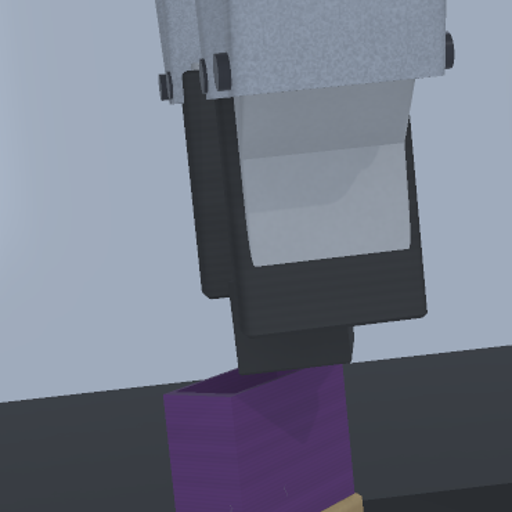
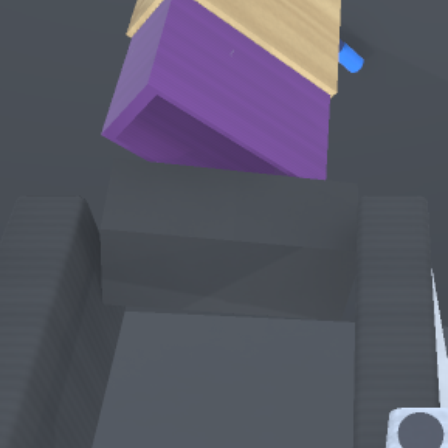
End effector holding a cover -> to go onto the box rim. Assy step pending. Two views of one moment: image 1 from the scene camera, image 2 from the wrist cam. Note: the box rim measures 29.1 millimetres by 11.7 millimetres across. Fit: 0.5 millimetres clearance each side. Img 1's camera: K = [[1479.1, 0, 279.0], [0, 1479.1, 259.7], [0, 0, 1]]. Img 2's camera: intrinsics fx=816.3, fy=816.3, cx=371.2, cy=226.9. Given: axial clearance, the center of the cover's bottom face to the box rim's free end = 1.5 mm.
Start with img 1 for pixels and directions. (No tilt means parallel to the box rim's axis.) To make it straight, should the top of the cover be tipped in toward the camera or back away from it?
It should be tipped 4 degrees in toward the camera.
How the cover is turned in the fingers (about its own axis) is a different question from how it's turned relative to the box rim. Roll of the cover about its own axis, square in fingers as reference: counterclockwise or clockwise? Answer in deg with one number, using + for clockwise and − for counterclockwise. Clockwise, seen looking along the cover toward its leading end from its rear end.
13
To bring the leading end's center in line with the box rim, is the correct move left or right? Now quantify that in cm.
left, 0.69 cm
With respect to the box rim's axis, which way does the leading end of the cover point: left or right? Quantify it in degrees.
right, 1°
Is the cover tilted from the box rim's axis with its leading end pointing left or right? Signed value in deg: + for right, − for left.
1
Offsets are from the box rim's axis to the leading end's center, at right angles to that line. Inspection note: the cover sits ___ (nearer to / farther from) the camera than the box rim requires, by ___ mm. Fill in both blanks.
Farther from, 2.6 mm
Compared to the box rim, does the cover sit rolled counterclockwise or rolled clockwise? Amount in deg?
counterclockwise, 30°
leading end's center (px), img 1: [301, 356]
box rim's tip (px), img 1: [255, 373]
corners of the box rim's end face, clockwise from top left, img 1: [163, 394], [277, 353], [341, 354], [230, 397]
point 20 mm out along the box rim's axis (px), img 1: [242, 237]
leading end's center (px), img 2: [234, 208]
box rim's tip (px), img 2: [217, 165]
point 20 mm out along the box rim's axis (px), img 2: [196, 280]
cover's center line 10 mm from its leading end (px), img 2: [231, 261]
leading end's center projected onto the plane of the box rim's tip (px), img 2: [235, 200]
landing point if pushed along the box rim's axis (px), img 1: [302, 365]
